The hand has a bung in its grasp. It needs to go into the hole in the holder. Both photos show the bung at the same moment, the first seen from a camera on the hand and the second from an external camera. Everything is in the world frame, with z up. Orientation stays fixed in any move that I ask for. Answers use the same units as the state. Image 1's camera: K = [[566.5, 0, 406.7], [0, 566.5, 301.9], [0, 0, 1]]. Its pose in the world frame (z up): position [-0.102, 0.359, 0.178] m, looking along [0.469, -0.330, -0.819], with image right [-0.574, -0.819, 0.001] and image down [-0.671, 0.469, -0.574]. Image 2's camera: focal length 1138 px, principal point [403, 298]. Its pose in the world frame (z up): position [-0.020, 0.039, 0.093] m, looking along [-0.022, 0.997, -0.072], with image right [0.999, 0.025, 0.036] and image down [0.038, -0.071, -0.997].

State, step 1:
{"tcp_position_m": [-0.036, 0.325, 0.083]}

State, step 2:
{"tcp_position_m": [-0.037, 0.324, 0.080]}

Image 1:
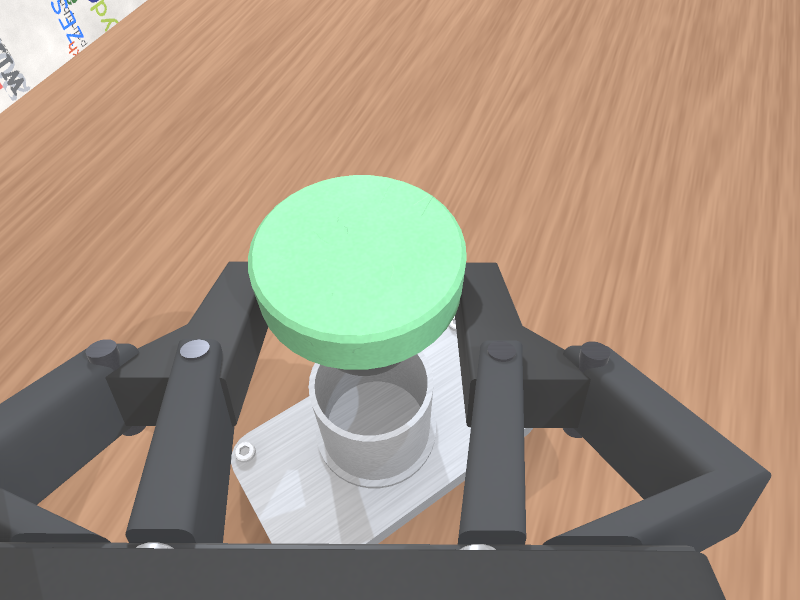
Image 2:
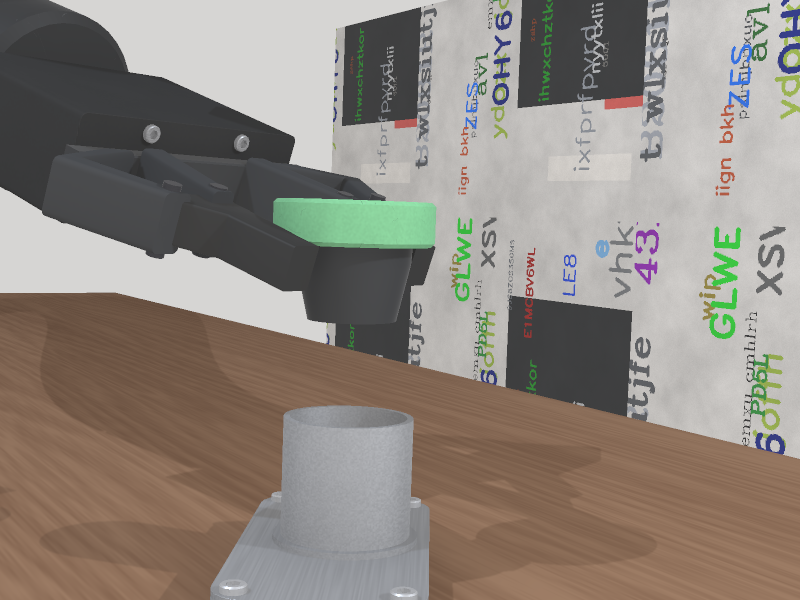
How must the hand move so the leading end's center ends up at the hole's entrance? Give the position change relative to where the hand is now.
[0.000, 0.000, -0.025]
